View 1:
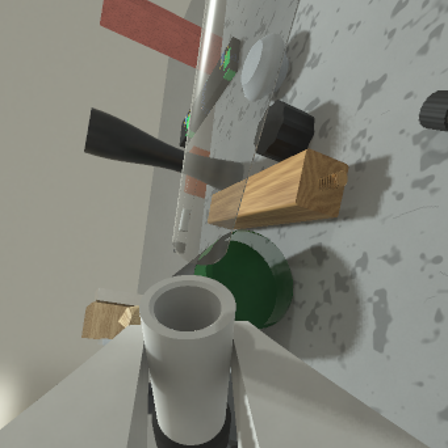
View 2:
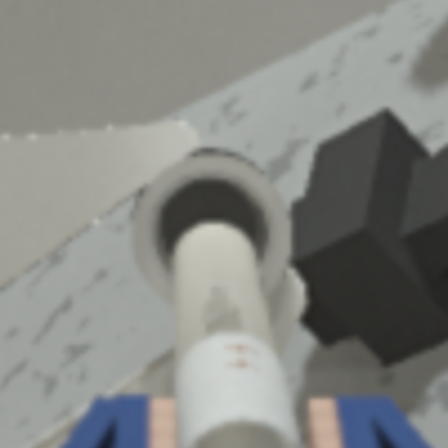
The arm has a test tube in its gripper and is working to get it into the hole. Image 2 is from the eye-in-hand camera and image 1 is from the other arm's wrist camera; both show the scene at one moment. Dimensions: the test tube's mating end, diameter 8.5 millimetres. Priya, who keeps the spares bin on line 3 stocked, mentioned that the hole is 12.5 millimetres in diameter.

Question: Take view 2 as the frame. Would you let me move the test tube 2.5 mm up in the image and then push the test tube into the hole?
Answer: Not yet. Swing the test tube's rear end 11 degrees up in the image, pivoting on its tip. Then make that move, and push it straight in.
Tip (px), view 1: (199,248)
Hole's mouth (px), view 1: (187,303)
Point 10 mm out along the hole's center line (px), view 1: (185,257)
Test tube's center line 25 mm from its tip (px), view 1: (241,52)
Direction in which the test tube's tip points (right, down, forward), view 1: [-0.15, 0.67, 0.72]
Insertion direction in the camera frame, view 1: [0.02, 0.75, 0.67]
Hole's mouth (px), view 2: (211,235)
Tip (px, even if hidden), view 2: (214,263)
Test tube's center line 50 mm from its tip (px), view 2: (236,431)
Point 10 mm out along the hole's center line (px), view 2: (212,237)
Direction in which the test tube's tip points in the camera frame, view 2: [0.02, -0.05, 1.00]
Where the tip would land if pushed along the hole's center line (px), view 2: (212,258)
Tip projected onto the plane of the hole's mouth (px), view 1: (199,308)
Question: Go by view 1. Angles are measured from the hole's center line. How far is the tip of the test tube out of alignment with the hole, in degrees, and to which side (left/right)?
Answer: 10 degrees, left
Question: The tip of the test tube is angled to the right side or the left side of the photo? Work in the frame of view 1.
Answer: It is angled to the left side.
